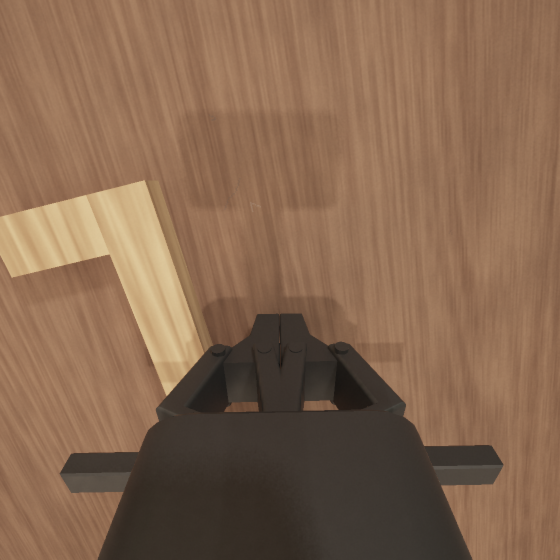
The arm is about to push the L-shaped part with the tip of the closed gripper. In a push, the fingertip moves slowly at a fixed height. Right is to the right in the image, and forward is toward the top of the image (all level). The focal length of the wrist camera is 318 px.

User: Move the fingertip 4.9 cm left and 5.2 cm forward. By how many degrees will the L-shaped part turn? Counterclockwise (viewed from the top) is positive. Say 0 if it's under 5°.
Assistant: 11

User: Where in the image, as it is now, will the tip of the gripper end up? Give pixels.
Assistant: (144, 202)
